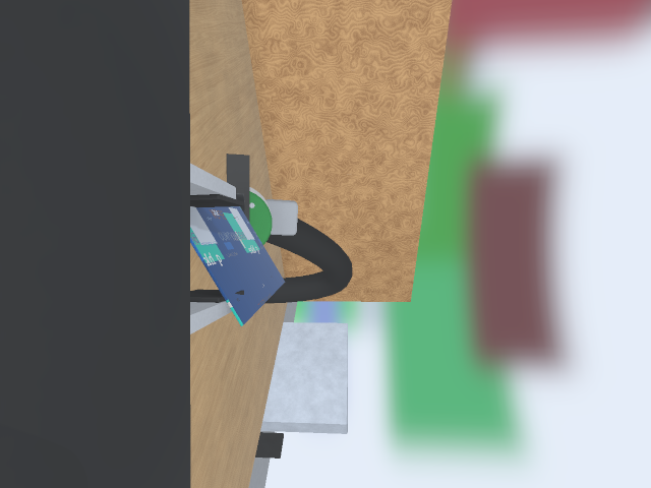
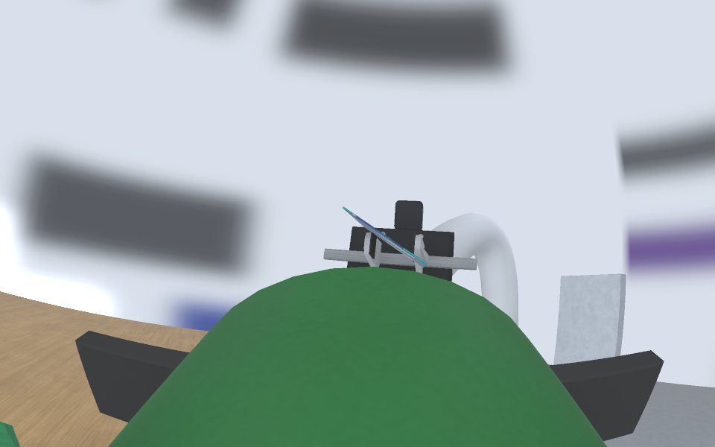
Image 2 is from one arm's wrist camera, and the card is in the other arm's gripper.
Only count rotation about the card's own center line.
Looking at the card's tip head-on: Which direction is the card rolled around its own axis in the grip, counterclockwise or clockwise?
Clockwise

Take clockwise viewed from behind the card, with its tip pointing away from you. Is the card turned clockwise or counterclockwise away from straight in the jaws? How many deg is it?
Counterclockwise, 30.3 deg
